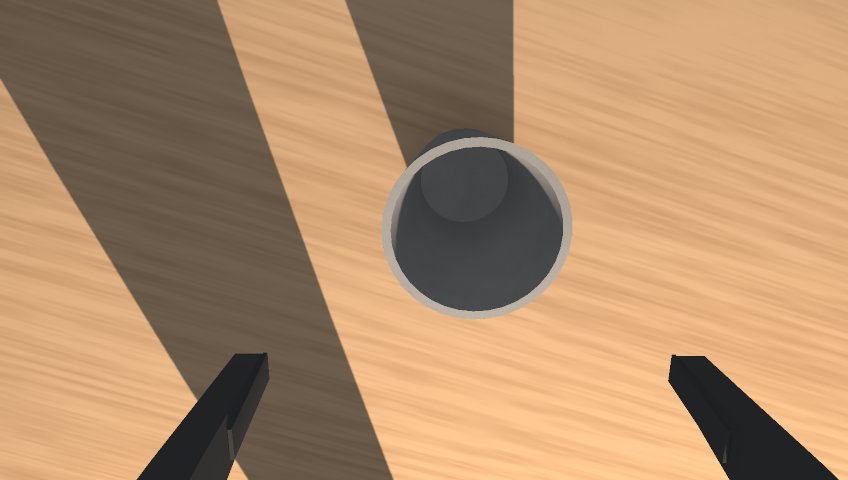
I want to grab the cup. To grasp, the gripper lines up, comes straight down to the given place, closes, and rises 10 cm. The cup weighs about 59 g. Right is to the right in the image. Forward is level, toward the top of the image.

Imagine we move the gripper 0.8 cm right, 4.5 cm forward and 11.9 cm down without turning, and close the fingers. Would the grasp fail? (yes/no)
yes

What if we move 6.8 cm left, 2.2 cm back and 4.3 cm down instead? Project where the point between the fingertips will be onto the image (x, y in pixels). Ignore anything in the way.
(243, 361)

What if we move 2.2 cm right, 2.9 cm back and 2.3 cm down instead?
(535, 415)

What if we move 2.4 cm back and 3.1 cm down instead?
(461, 386)
